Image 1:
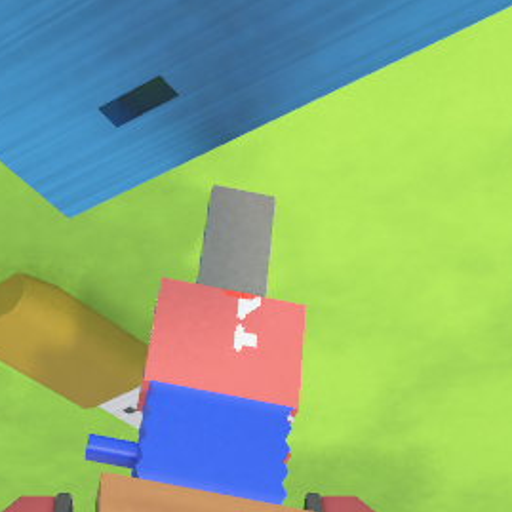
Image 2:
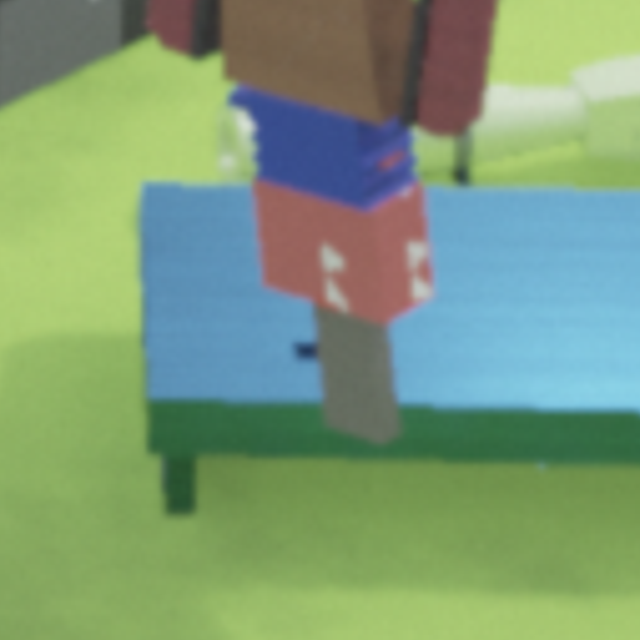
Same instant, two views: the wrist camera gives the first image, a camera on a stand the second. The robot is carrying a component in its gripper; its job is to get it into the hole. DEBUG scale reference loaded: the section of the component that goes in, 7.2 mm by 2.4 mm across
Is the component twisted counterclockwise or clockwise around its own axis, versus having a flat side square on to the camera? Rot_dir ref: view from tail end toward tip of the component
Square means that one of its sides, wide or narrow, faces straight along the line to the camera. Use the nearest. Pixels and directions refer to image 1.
clockwise

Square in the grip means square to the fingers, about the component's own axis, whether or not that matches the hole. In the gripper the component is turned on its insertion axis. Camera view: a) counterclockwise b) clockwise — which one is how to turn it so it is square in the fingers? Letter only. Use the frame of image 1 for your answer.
a

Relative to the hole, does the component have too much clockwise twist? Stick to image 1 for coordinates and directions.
Yes.

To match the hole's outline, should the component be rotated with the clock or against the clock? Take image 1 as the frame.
against

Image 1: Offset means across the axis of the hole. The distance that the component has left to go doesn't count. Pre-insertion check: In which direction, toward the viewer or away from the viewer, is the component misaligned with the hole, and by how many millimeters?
Away from the viewer, 13.4 mm

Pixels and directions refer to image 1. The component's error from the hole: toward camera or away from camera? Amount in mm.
Away from camera, 13.4 mm.

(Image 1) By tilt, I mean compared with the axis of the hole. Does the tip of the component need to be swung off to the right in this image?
No.

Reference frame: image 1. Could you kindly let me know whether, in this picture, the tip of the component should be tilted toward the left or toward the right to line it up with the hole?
The tip should be tilted toward the left.

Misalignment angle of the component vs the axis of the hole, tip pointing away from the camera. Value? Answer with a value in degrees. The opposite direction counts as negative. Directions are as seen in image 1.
-4
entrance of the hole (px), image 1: x=137, y=102
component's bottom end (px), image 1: x=242, y=196
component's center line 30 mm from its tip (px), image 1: x=210, y=446
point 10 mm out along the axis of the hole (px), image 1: x=132, y=171
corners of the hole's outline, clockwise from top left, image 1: x=97, y=108, x=159, y=74, x=179, y=95, x=117, y=127
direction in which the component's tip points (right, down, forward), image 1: [0.13, -0.76, 0.63]
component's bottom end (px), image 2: x=363, y=430
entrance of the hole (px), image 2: x=337, y=352
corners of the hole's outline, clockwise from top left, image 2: x=293, y=342, x=379, y=344, x=381, y=361, x=294, y=359
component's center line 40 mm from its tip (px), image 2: x=322, y=44
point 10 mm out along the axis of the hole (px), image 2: x=342, y=259
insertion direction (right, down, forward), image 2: [0.05, 0.88, 0.47]
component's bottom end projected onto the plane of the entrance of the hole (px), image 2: x=362, y=439
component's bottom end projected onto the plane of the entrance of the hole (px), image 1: x=242, y=190
